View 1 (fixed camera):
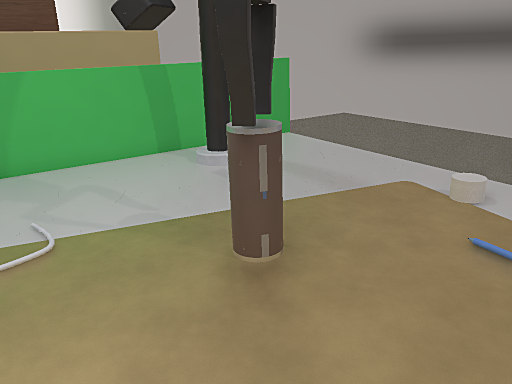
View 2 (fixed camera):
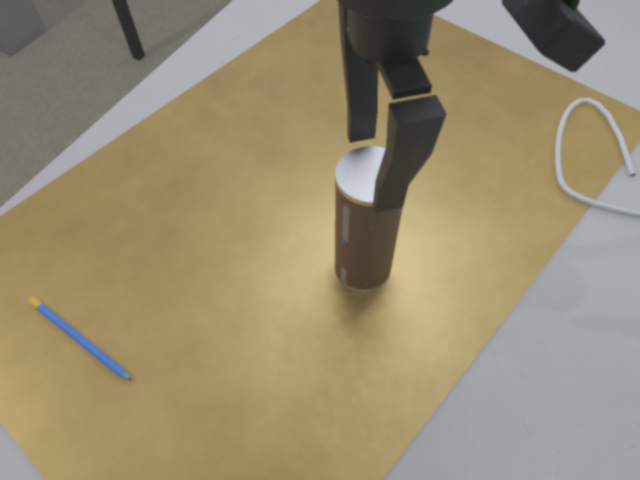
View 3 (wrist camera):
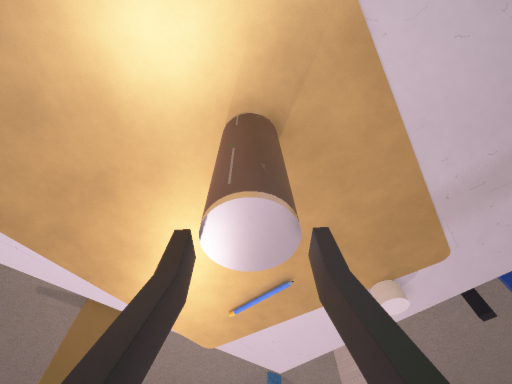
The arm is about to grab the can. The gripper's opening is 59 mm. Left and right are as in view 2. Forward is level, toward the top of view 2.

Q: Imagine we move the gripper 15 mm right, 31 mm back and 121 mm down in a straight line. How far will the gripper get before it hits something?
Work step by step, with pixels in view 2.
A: Path of the gripper's tip: [373, 169] to [383, 287]
Height above the table: 138 mm to 17 mm
After 9 mm, a finger hits the can at [364, 150].
Answer: About 9 mm
